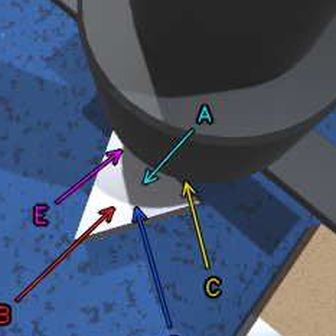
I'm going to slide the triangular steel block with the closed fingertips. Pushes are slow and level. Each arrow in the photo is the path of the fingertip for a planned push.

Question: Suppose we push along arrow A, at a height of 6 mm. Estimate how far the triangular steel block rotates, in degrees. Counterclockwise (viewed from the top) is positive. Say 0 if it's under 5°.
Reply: 0
